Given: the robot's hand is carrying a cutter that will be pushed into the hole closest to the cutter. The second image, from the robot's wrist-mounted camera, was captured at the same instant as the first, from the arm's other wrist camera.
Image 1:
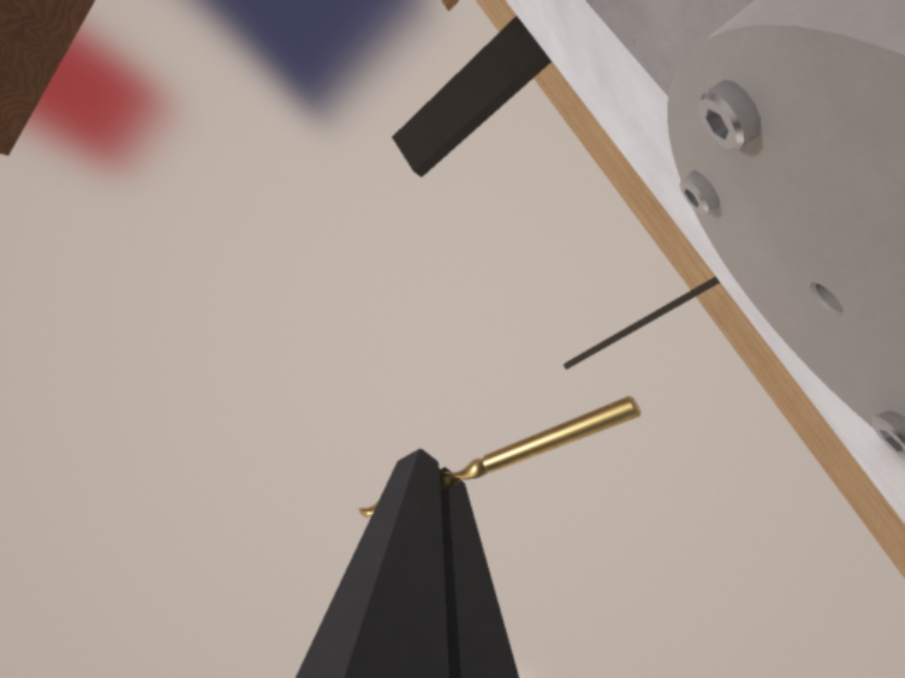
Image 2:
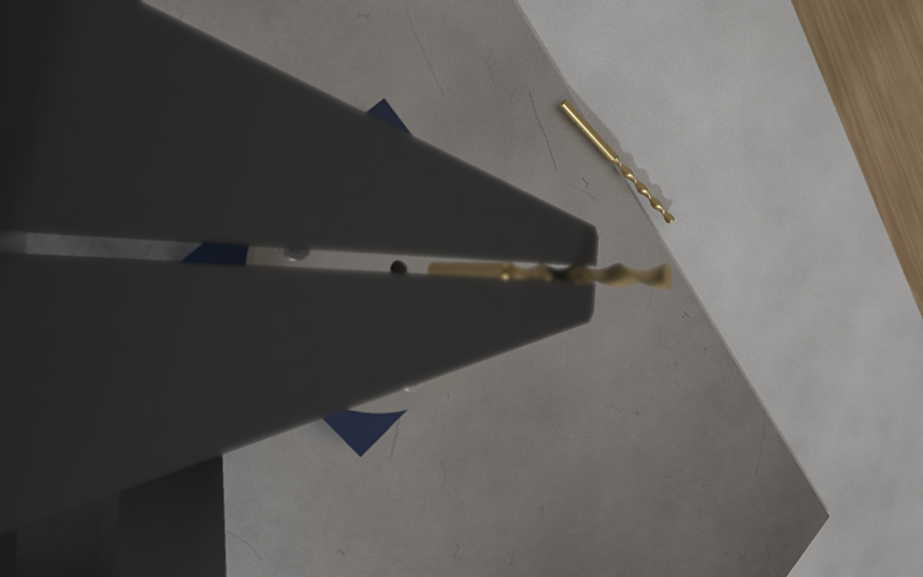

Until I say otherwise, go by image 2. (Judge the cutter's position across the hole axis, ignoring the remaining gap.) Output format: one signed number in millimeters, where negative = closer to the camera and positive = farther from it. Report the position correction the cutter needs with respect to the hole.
1.3
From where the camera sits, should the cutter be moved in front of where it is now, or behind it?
behind
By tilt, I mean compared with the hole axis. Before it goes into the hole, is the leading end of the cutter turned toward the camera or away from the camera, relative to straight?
toward
